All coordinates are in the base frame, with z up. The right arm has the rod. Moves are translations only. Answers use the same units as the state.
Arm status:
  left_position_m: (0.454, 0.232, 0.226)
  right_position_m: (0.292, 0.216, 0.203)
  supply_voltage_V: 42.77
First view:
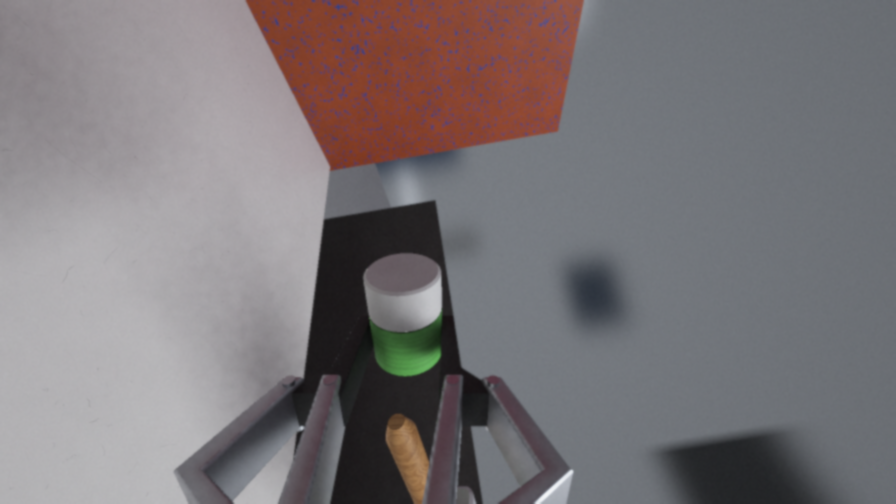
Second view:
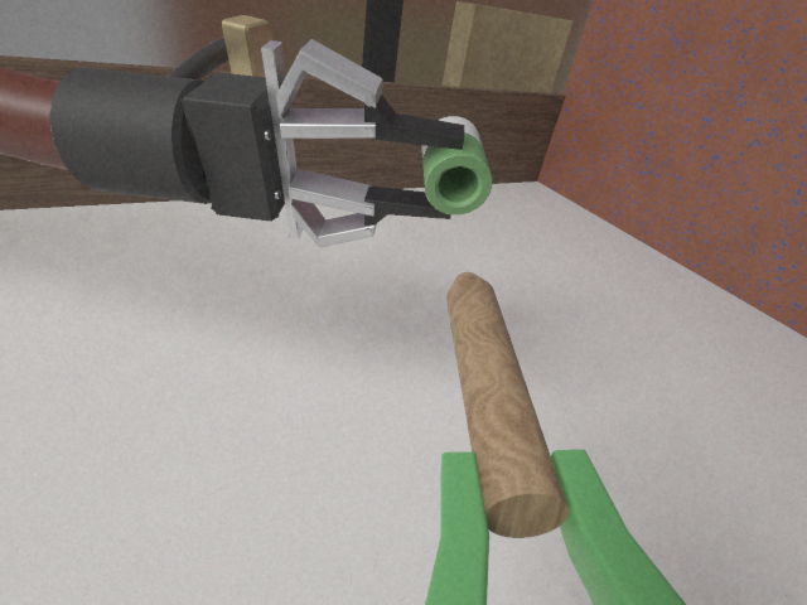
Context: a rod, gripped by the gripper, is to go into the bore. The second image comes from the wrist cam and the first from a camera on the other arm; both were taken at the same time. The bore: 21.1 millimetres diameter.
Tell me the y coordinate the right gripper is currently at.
0.216
